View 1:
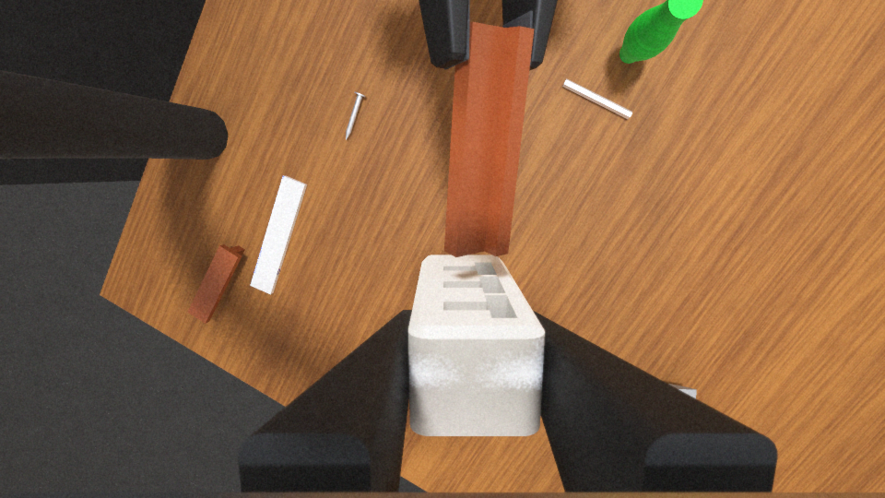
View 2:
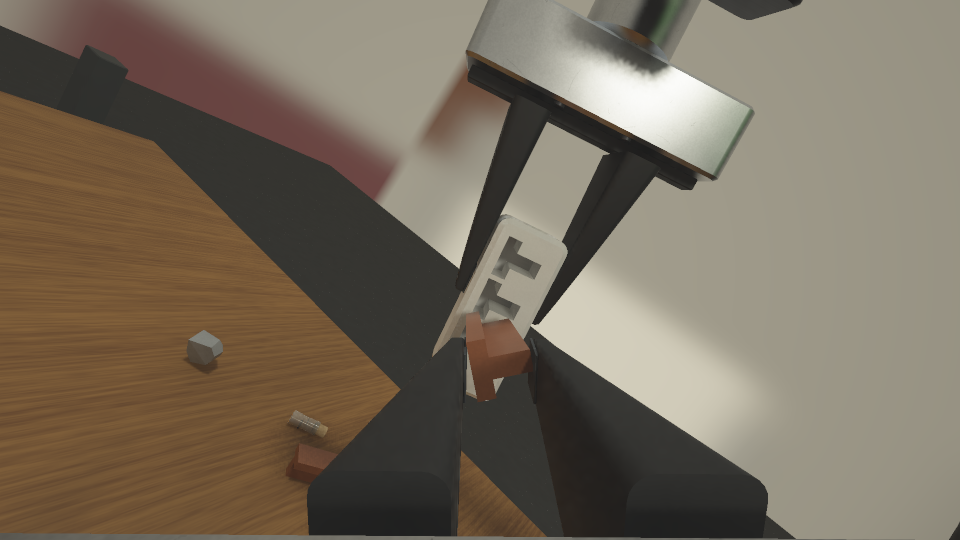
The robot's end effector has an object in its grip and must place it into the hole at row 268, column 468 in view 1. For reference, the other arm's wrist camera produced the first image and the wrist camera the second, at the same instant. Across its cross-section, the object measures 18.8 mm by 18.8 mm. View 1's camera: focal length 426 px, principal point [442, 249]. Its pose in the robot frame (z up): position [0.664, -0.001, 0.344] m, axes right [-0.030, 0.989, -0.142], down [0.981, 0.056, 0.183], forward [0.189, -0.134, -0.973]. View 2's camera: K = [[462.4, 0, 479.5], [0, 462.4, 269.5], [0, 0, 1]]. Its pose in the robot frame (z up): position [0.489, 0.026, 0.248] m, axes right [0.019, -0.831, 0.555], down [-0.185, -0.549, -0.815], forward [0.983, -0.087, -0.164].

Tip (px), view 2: [490, 329]
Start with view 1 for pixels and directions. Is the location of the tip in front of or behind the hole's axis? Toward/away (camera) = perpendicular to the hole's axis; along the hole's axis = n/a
In front
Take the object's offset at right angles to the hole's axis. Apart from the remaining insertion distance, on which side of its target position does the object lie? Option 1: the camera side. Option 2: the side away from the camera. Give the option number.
1
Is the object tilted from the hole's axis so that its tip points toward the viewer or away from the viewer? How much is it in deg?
8° away
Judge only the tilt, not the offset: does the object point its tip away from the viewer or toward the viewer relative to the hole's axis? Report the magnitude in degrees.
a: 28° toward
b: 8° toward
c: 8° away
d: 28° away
c
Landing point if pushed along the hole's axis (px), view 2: [489, 323]
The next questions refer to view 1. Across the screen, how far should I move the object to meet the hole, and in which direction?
1 mm to the left
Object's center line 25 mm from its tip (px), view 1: [476, 180]
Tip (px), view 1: [470, 249]
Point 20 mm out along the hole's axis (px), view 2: [479, 360]
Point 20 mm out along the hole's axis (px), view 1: [469, 217]
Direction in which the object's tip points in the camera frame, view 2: [-0.03, -0.03, 1.00]
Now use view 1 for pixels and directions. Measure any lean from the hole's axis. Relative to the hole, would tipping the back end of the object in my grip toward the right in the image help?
No
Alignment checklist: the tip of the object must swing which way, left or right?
right
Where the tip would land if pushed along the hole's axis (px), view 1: [470, 276]
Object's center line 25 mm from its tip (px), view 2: [493, 339]
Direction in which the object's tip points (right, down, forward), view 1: [-0.05, 0.94, 0.35]
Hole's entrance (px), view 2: [478, 344]
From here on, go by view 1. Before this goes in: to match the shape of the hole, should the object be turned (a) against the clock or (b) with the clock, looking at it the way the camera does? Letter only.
b
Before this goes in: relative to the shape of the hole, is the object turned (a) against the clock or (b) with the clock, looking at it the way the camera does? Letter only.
a
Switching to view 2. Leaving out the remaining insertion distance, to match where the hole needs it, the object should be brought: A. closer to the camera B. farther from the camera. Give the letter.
B
